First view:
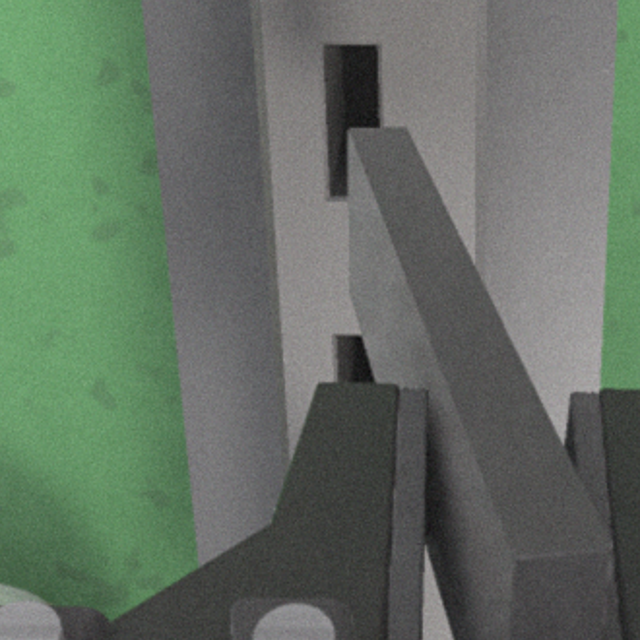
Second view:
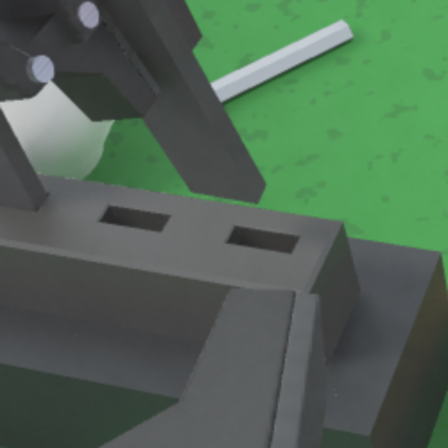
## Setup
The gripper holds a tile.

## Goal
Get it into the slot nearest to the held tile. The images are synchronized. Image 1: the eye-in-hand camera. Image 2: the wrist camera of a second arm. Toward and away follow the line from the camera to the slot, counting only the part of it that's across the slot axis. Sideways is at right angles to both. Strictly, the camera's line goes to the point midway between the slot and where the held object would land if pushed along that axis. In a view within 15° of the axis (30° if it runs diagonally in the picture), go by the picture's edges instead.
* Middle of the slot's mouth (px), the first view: (352,123)
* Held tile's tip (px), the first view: (376,210)
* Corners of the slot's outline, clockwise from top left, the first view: (322,45), (377,46), (381,197), (329,197)
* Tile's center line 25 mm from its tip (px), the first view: (420,325)
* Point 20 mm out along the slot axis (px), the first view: (340,189)
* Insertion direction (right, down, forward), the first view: [-0.05, -0.44, 0.89]
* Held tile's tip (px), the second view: (229,189)
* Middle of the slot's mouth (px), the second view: (262,238)
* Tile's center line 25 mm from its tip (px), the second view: (190,125)
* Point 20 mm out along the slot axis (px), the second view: (243,182)
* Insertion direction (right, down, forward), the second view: [0.05, 0.66, 0.75]
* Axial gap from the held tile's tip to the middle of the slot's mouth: 21.1 mm
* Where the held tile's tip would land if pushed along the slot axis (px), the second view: (250,247)
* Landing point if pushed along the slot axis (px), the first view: (385,139)
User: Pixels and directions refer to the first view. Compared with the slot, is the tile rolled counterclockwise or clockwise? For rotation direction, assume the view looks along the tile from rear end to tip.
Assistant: Clockwise
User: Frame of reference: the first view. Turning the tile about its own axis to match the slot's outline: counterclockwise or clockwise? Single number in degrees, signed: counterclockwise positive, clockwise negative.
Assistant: 1.8
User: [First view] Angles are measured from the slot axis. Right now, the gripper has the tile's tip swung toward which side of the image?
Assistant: Left
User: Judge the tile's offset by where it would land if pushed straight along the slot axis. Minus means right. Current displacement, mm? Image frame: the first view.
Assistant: -3.8 mm
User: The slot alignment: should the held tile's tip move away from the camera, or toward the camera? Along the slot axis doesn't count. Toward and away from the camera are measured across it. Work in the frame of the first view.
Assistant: Toward
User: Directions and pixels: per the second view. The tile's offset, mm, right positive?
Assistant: -3.6 mm
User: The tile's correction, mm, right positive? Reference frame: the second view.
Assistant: 3.6 mm
